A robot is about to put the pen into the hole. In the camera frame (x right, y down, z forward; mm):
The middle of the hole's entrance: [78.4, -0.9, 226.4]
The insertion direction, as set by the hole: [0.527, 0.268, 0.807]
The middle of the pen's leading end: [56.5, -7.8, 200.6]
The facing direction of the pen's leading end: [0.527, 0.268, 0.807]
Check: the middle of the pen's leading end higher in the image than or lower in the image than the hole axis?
lower

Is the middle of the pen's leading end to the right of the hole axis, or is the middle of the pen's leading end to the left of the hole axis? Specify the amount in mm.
left, 4 mm

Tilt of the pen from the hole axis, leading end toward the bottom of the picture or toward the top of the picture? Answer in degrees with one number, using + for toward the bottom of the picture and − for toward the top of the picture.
0
